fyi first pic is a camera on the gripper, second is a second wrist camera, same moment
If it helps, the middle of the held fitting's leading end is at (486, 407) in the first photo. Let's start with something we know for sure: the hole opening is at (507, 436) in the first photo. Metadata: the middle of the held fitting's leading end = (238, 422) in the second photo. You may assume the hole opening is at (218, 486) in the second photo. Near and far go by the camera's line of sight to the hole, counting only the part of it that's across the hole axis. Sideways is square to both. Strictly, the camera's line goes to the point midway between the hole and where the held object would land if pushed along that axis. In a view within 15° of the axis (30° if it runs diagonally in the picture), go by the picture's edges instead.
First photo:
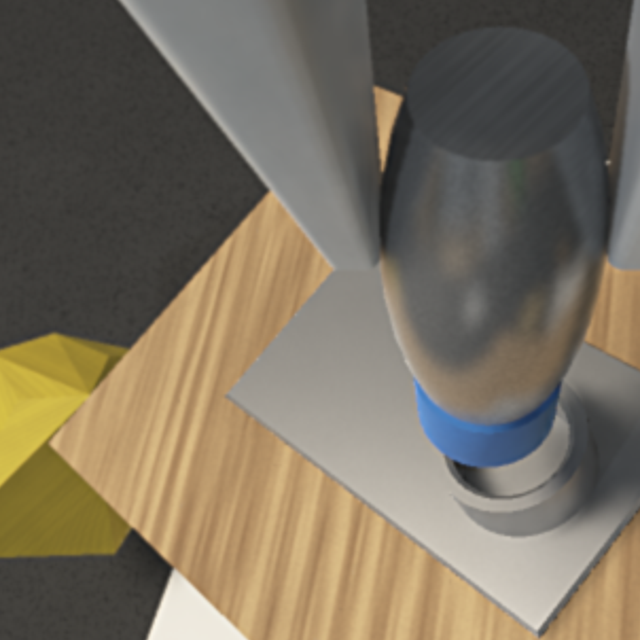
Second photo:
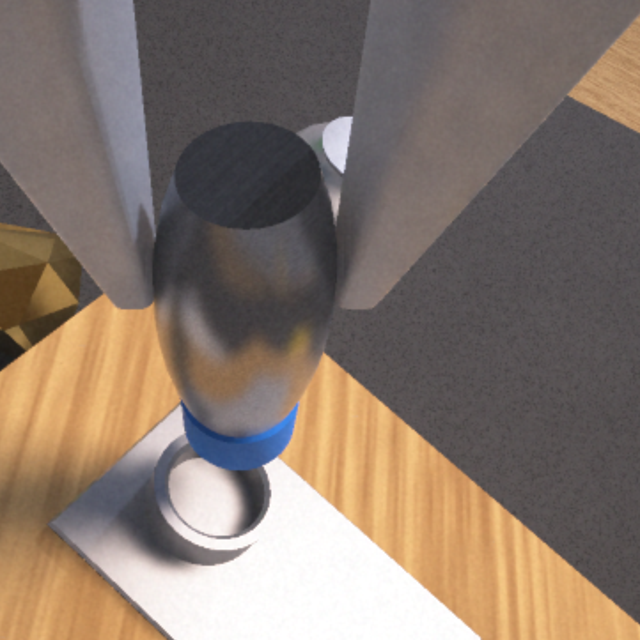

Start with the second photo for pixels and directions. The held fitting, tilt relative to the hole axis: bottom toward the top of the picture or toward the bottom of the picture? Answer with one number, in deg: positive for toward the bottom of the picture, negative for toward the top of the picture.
1
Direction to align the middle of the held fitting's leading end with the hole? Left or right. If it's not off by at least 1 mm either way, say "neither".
right
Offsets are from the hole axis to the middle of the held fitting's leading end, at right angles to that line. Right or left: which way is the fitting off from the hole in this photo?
It's off to the left.
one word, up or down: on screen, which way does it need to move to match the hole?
down
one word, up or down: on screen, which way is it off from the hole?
up
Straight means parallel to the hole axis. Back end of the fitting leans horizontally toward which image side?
Left
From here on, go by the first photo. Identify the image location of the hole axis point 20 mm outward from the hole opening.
(474, 377)
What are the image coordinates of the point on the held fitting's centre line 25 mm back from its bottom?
(490, 304)
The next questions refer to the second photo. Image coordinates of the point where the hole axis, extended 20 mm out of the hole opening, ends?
(248, 445)
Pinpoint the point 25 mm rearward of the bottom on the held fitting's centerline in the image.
(241, 341)
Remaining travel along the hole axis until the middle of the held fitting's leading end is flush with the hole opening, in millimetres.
19.0 mm
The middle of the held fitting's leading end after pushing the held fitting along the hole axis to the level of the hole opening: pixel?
(211, 464)
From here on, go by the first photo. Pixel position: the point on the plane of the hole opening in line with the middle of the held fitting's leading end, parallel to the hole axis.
(516, 461)
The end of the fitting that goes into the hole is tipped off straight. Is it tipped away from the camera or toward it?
away
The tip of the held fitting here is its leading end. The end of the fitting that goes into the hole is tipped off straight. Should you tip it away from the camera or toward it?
toward
